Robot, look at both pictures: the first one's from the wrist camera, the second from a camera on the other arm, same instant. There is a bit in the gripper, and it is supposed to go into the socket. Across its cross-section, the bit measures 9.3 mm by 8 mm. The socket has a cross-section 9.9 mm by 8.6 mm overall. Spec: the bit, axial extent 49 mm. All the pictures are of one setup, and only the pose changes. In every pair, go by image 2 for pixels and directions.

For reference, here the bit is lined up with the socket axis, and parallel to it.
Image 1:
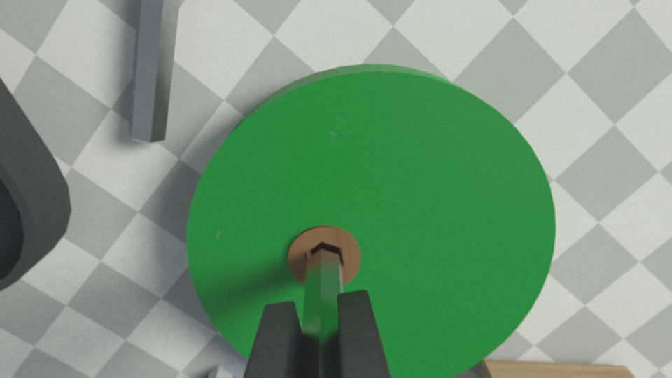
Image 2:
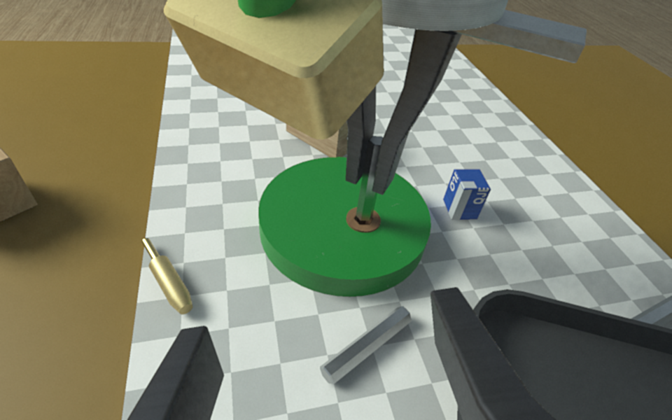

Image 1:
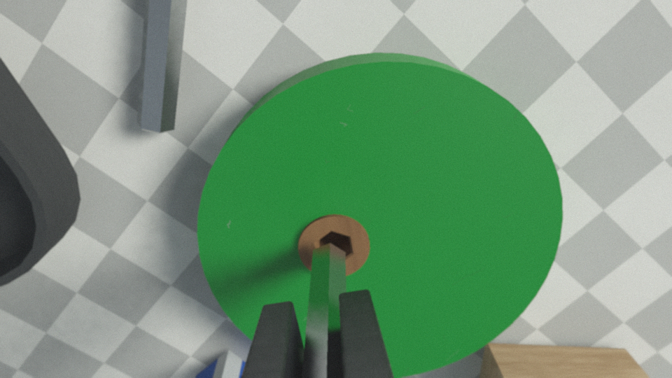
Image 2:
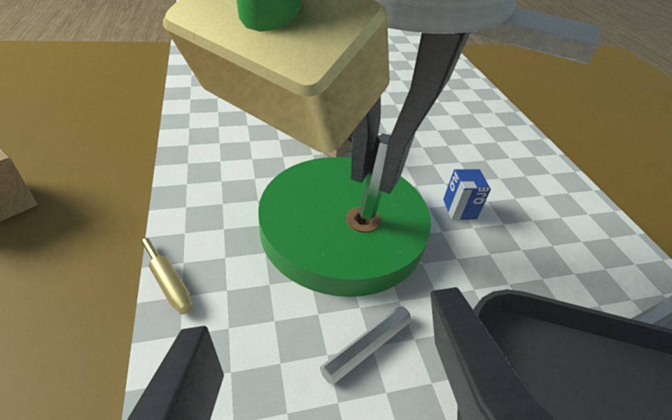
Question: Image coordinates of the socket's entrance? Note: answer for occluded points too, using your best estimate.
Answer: (363, 218)
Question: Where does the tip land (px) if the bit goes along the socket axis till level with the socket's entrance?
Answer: (366, 219)
